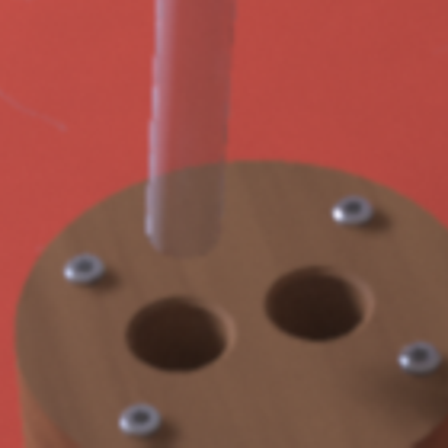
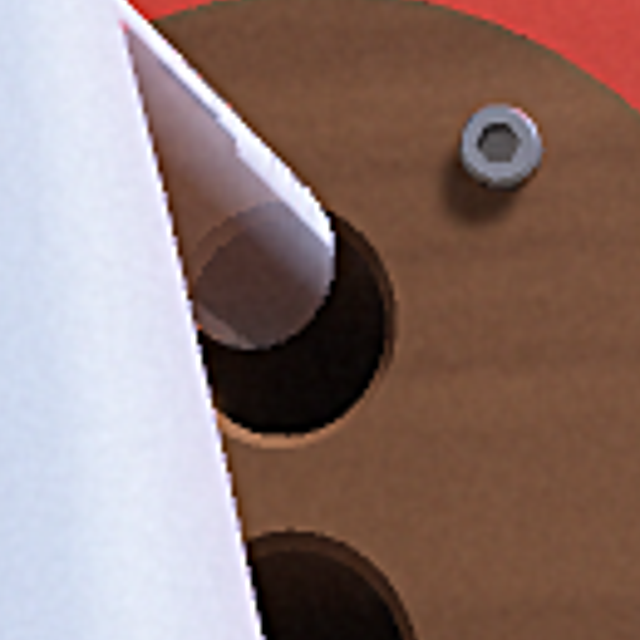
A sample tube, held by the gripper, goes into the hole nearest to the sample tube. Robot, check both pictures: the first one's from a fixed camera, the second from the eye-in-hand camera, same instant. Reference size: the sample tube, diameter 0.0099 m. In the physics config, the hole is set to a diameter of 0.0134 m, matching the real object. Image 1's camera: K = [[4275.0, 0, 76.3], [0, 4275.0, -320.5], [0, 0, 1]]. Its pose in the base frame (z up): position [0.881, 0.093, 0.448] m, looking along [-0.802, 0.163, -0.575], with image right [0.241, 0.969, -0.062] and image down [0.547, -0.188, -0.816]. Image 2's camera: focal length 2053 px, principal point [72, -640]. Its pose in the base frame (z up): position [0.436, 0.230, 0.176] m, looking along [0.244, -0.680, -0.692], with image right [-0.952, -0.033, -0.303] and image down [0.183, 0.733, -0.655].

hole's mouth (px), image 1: [180, 333]
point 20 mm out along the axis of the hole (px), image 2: [200, 205]
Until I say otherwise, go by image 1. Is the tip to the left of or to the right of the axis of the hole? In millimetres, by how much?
1 mm right
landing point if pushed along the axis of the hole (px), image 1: [189, 320]
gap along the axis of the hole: 16 mm
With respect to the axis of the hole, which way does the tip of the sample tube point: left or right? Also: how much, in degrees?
5° left
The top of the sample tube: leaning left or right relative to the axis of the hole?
right
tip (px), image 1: [183, 235]
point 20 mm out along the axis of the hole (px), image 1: [173, 224]
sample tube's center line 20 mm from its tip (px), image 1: [189, 127]
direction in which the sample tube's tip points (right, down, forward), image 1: [-0.03, 0.79, 0.61]
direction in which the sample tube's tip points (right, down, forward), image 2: [0.36, 0.59, 0.72]
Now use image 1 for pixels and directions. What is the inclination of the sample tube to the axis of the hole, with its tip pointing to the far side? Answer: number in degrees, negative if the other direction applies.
3
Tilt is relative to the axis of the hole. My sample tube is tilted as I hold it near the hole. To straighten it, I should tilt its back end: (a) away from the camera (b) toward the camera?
a
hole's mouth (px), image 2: [280, 320]
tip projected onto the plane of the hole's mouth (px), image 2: [315, 347]
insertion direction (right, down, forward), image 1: [0.06, 0.82, 0.58]
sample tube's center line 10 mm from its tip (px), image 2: [201, 212]
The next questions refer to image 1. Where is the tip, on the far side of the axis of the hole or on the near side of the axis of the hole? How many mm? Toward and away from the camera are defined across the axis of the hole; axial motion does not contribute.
3 mm to the far side
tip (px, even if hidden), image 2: [256, 261]
